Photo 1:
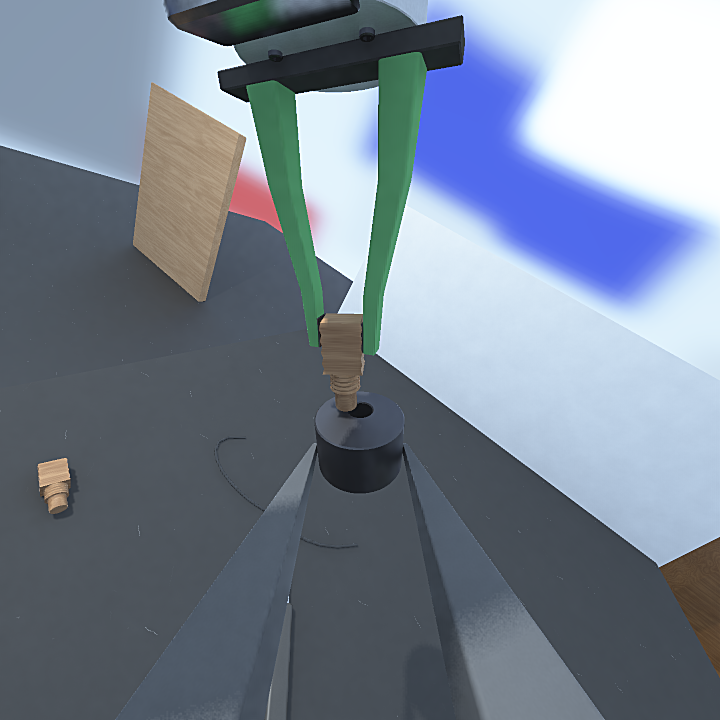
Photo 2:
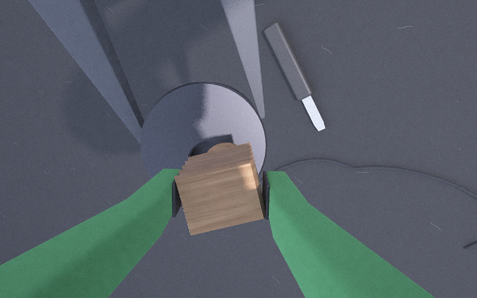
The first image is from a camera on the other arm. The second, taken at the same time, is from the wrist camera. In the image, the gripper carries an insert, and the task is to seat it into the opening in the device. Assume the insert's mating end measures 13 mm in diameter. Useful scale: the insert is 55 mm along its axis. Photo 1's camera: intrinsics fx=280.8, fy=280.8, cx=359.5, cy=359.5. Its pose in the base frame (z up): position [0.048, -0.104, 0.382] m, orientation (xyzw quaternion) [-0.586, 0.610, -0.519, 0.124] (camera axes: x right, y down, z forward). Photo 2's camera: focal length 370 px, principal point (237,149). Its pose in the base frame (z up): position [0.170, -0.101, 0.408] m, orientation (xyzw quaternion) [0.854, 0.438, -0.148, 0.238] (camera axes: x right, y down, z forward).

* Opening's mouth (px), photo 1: (360,409)
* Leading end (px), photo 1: (346,405)
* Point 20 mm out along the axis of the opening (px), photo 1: (359,381)
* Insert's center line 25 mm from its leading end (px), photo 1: (344,368)
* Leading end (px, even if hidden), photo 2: (227,158)
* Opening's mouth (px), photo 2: (207,160)
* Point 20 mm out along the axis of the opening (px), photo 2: (202,171)
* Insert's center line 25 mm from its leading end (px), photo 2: (225,172)
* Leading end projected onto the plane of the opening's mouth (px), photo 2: (227,157)
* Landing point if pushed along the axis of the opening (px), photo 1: (346,408)
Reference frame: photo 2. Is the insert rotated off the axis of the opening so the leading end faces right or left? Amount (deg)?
0.0°
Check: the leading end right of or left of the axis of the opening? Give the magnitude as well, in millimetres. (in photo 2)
8.5 mm right
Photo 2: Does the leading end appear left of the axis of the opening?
No
